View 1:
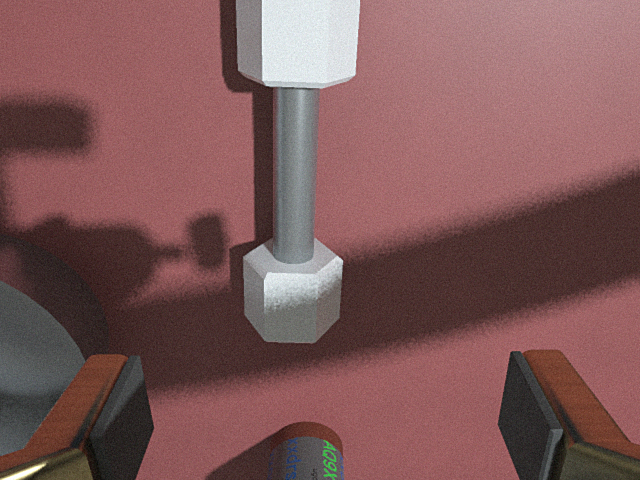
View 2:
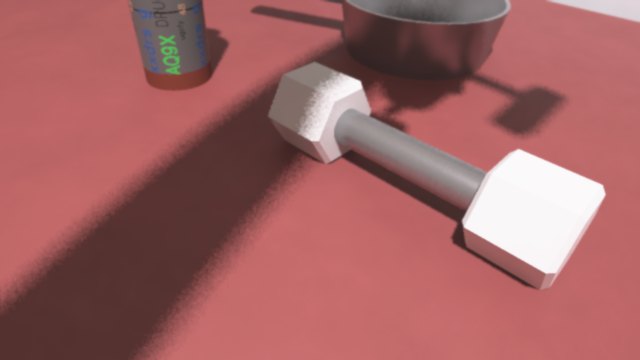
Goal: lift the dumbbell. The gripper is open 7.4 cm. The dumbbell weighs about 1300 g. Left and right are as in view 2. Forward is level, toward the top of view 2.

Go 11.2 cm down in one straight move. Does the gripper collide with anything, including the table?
No.
